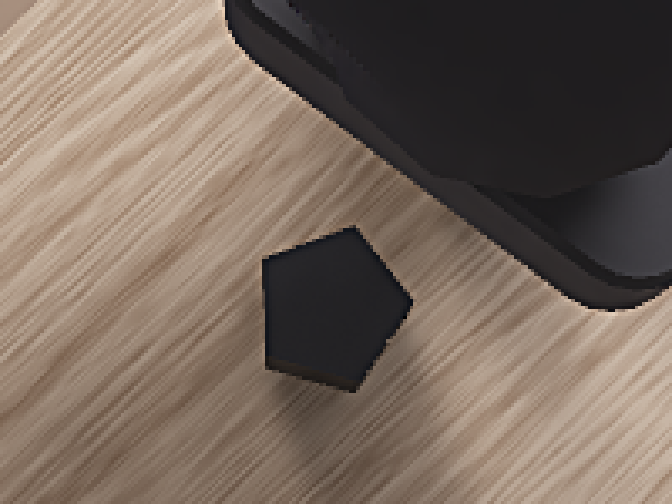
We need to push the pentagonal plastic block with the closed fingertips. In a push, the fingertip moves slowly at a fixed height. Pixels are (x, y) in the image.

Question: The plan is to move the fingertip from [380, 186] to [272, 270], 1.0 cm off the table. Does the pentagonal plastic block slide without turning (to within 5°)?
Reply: No.
